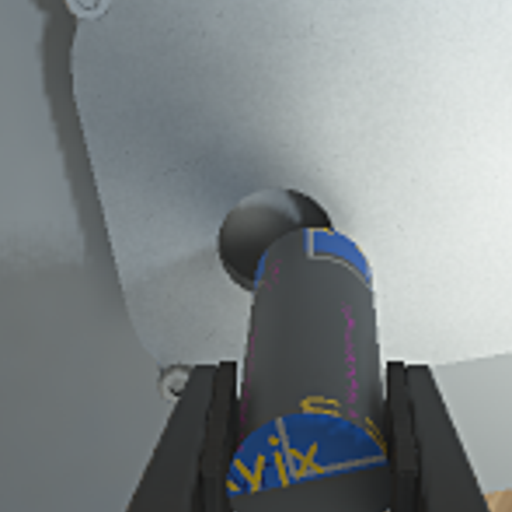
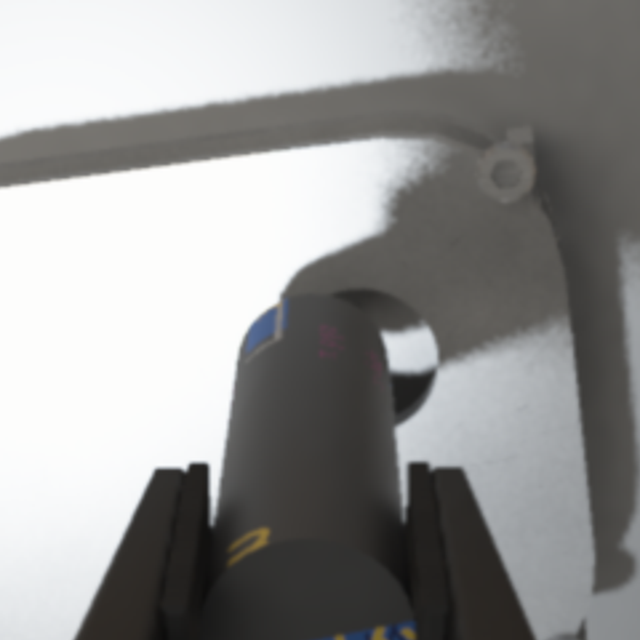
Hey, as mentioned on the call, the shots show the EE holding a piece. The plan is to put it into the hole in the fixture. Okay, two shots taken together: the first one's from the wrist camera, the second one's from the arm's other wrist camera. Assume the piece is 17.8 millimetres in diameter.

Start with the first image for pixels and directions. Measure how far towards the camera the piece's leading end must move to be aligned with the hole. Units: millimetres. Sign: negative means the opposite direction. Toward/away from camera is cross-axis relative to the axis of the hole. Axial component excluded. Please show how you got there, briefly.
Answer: The first image: leading end at (313, 283), hole at (277, 244)
The second image: leading end at (312, 366), hole at (361, 362)
Let g be the gap along the axis, d the offset away from the first image's camera, and s the offset to the right in the first image
s ≈ 4.6 mm
In the first image it looks 6.6 mm out along the axis: 0.39 g + 0.92 d - 0.03 s = 6.6
In the second image it looks 1.7 mm out along the axis: 0.32 g - 0.89 d + 0.33 s = 1.7
Solving: g = 9.6 mm, d = 3.3 mm
So: 3.3
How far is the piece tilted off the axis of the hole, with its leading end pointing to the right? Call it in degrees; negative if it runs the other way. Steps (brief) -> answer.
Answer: Leading end at (313, 283)
50 mm back along its center line: (310, 442)
If it were straight, that would be at (350, 463)
The difference has a component of 35.1 px to the left
At about 8.62 px/mm, that's 35.1 / 8.62 = 4.1 mm
Its back end leans asin(4.1 / 50) = 5° that way, so its leading end points to the right
So: 5
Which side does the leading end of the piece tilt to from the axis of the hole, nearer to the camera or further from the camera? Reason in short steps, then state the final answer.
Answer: If it were straight, the piece would be seen about 25° from end-on
It's seen about 21° from end-on
Its back end leans 25 - 21 = 4° nearer to the camera, so its leading end points further from the camera
So: Further
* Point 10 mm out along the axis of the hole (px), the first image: (280, 270)
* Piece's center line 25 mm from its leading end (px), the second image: (310, 457)
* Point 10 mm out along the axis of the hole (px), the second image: (355, 389)
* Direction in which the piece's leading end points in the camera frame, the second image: [0.00, -0.40, 0.92]
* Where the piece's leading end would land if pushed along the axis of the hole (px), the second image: (320, 341)
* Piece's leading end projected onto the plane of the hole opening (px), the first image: (308, 257)
